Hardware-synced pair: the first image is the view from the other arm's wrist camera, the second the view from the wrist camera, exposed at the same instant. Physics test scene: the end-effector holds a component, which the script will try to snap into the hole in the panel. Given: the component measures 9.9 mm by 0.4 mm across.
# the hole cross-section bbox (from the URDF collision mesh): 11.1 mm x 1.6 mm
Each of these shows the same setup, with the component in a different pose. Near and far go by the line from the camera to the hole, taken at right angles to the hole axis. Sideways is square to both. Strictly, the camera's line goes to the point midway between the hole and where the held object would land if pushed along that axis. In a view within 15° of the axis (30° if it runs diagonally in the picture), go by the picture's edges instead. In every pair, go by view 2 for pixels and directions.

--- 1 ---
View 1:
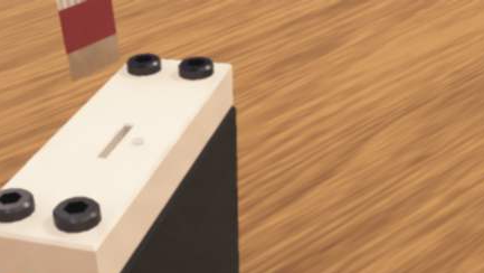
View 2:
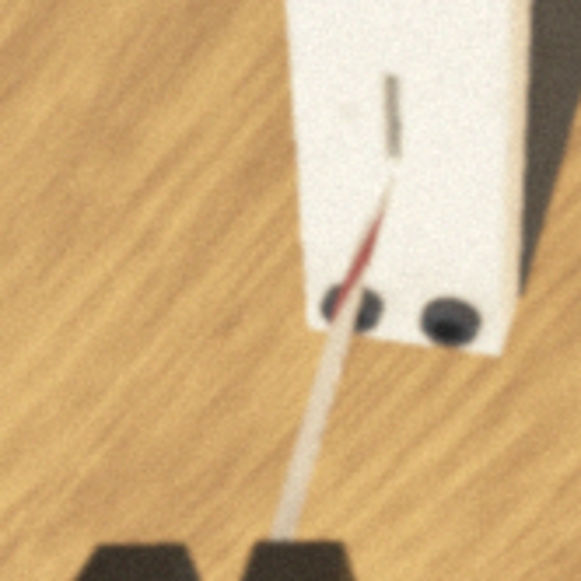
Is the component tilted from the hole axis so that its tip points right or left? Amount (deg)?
5° left

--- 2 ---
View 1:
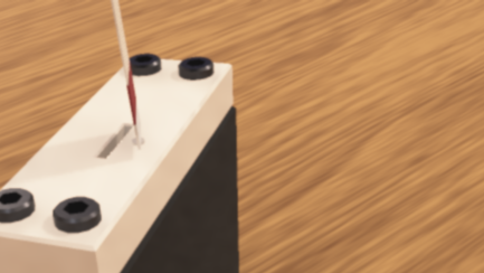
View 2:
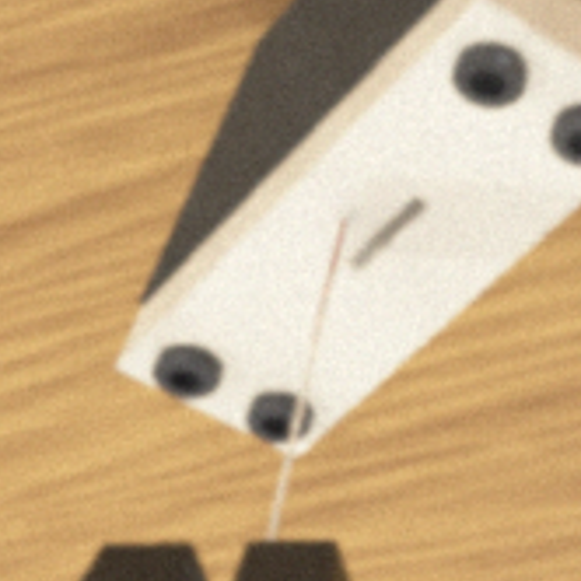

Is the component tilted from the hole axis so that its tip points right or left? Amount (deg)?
4° left

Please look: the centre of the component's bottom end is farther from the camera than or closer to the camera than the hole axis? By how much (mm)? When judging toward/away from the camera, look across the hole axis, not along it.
1 mm closer

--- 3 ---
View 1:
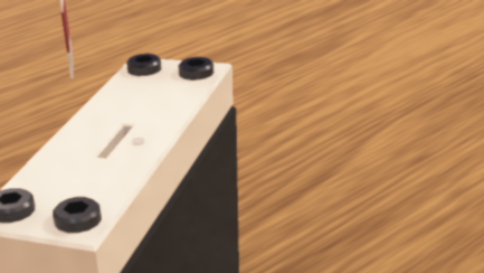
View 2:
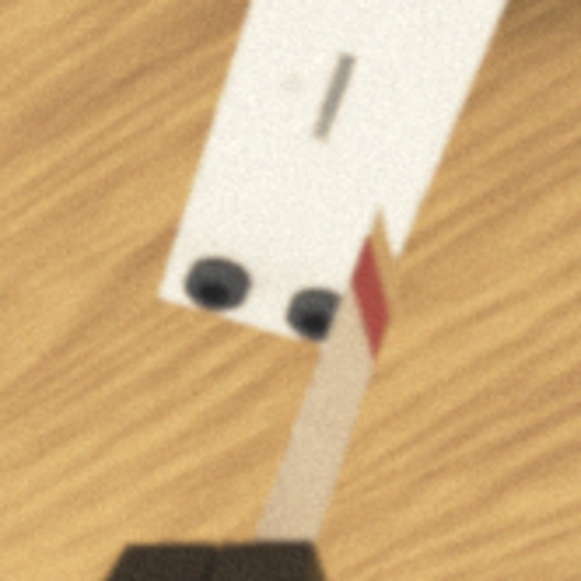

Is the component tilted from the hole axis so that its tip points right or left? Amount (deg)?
0°

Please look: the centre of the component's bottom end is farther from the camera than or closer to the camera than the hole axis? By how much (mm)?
6 mm farther

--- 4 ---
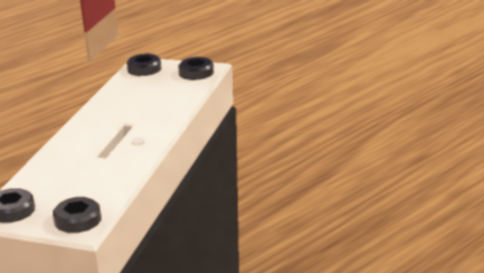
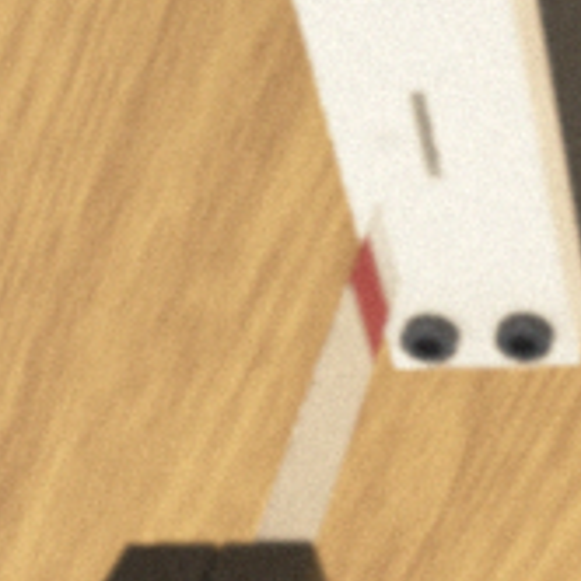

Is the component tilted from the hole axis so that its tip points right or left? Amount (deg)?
0°

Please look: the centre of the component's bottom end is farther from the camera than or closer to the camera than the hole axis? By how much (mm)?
0 mm
